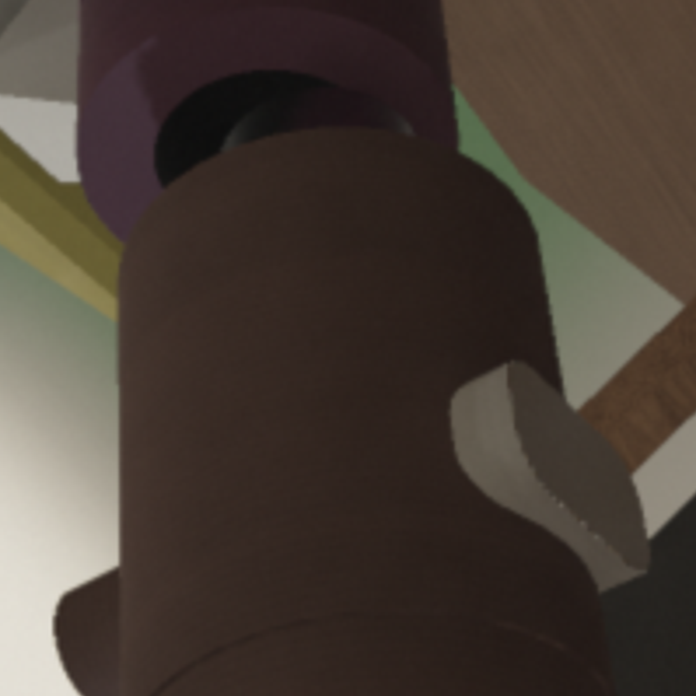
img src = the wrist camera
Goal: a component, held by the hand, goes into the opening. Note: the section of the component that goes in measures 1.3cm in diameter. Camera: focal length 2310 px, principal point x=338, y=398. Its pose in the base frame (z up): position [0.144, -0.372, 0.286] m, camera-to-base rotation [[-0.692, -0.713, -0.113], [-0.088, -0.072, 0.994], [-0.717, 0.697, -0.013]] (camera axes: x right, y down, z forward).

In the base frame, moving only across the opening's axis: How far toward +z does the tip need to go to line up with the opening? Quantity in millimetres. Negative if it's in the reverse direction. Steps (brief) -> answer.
Move to the right ≈ -3.3 mm, along [-0.65, -0.07, -0.76]
Move further from the camera ≈ -0.1 mm, along [-0.57, 0.71, 0.42]
z: -3.3 × -0.76 + -0.1 × 0.42 = 2.5 mm
=> 2.5
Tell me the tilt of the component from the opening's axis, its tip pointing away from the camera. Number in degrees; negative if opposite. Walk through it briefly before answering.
If it were straight, the component would be seen about 44° from end-on
It's seen about 44° from end-on
Its back end leans 44 - 44 = 0°
=> 0
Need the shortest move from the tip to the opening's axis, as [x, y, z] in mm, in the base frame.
[2.2, 0.1, 2.4]
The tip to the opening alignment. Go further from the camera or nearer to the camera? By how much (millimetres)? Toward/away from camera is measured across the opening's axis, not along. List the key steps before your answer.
Tip at x=319, y=157, opening at x=268, y=156
Gap along the axis ≈ 0.3 mm
Pushed straight in, it lands at x=319, y=155
Its miss has a component of 1.7 px further from the camera
Scale that way ≈ 11.27 px/mm
Offset = 1.7 / 11.27 = 0.2 mm
=> 0.2 mm nearer
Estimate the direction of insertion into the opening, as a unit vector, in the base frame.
[0.51, 0.70, -0.50]
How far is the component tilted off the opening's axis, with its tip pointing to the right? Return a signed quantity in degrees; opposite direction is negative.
-1
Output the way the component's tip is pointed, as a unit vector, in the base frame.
[0.52, 0.70, -0.49]
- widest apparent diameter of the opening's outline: 229 px
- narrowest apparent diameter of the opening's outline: 166 px
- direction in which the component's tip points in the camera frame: [-0.07, -0.77, 0.64]
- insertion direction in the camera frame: [-0.06, -0.76, 0.65]
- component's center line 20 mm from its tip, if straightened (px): x=336, y=392
